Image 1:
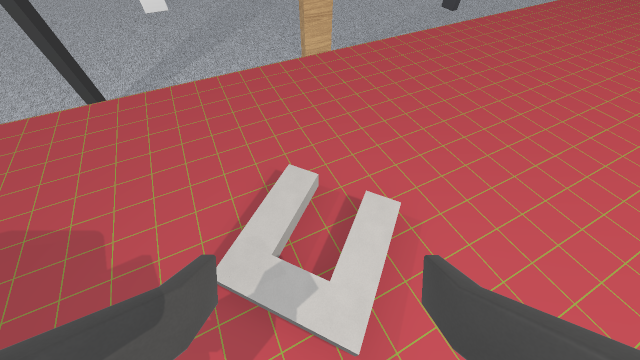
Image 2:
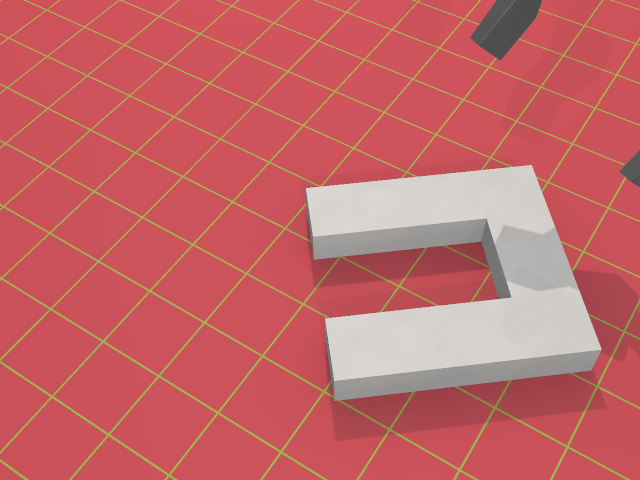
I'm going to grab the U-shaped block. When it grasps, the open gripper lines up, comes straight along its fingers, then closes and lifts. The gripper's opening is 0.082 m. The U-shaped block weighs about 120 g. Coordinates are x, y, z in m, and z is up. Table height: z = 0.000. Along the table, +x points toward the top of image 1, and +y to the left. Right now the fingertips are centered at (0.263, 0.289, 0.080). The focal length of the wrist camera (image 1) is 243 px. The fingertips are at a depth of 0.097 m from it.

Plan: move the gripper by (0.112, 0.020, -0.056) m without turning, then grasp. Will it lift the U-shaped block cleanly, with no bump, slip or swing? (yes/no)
no
